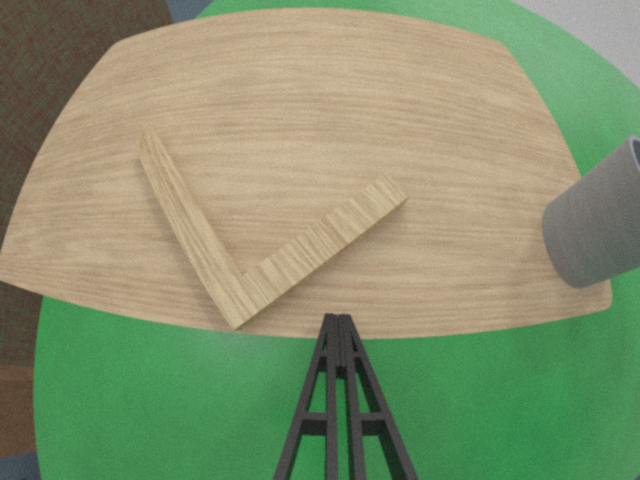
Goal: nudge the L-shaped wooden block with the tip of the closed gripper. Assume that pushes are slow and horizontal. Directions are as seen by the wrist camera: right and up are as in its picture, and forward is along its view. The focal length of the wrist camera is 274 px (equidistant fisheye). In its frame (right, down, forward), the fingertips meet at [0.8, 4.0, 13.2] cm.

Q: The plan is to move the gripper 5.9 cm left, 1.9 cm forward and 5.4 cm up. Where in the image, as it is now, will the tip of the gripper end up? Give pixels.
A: [232, 216]

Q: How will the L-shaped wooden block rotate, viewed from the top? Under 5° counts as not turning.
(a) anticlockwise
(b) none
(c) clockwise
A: b

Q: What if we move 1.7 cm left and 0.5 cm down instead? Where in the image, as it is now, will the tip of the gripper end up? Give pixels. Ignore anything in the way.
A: [302, 330]

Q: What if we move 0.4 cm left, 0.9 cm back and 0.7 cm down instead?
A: [330, 339]
